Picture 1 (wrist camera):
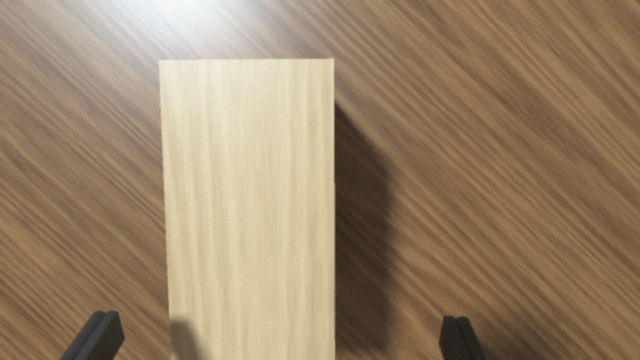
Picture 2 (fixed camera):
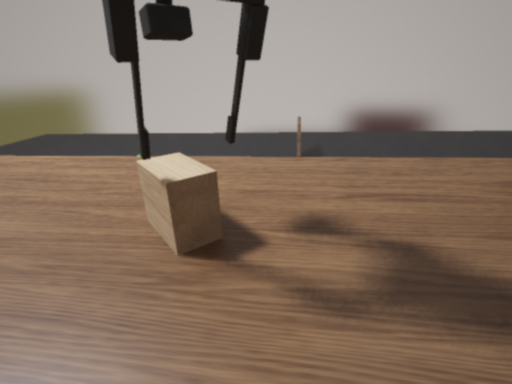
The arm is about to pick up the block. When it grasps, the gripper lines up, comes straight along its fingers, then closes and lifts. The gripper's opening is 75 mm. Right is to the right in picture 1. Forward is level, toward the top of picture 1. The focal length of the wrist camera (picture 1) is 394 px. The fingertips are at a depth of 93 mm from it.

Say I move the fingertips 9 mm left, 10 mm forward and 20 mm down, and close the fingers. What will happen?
It's held firmly, and lifts cleanly.

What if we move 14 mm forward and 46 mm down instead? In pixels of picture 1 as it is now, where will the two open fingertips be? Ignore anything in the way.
(187, 226) and (402, 229)

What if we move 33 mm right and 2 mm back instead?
(264, 330) and (582, 335)

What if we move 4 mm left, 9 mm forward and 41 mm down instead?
(171, 243) and (393, 246)
